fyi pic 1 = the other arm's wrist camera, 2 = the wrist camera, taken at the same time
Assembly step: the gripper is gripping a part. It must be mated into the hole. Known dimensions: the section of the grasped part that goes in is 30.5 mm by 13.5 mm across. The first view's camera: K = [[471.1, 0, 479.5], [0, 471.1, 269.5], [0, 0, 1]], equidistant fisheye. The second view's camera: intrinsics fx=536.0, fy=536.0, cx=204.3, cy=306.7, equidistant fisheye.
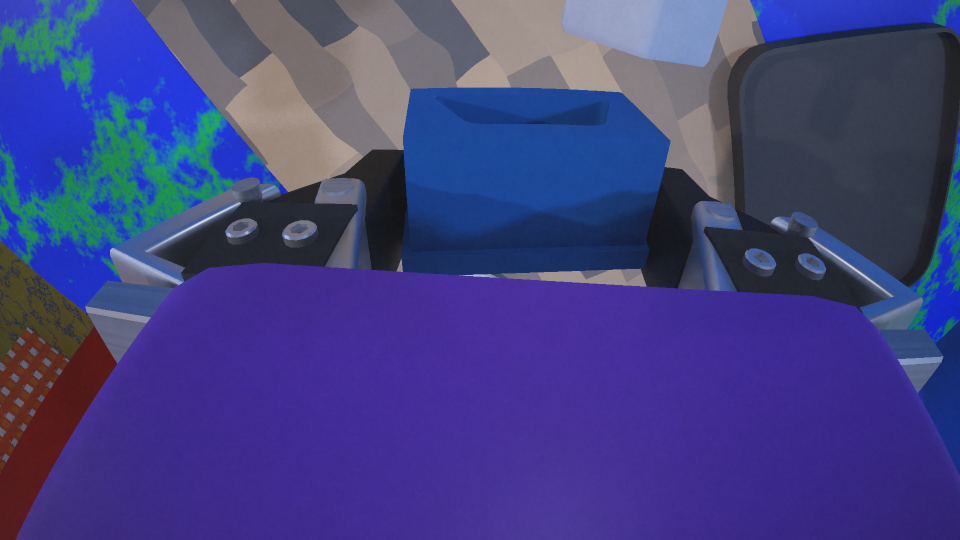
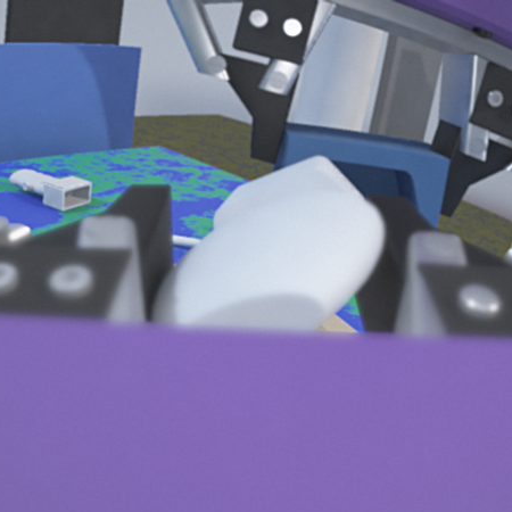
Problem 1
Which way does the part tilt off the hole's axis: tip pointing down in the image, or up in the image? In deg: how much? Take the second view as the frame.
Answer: 1° down

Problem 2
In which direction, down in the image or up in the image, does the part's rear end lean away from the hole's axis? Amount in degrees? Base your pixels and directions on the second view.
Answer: 1° up

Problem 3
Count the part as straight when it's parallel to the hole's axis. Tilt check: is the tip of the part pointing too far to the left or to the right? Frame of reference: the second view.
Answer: right

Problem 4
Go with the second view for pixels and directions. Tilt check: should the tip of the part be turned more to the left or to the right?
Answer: left

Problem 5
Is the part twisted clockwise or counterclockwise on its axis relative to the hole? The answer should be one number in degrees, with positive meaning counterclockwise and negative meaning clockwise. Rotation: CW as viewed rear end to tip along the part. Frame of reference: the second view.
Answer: 29

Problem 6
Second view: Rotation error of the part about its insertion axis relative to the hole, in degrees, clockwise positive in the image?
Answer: -29

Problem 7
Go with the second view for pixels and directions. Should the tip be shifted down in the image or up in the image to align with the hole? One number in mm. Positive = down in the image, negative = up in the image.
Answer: 0

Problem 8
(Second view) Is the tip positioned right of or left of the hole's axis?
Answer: Left

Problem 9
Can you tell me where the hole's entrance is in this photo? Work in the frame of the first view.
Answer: (530, 108)

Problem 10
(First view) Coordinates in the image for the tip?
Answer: (647, 49)

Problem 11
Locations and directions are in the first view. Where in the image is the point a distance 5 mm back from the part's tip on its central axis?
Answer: (655, 22)

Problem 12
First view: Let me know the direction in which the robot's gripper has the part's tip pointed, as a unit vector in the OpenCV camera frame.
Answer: [-0.16, 0.77, 0.62]

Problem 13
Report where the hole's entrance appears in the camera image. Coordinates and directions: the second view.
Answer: (365, 193)

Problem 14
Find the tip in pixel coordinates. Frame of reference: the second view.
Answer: (289, 199)

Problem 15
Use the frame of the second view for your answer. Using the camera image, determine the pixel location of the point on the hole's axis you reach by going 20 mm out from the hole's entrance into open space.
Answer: (385, 213)

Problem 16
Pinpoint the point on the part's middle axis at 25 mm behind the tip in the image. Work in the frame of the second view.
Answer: (279, 228)

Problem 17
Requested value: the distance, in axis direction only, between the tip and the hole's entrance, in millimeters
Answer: 11

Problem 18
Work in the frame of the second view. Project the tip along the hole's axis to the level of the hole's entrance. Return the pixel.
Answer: (286, 188)

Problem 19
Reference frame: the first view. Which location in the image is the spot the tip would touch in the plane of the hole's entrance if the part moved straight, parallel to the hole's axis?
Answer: (637, 110)
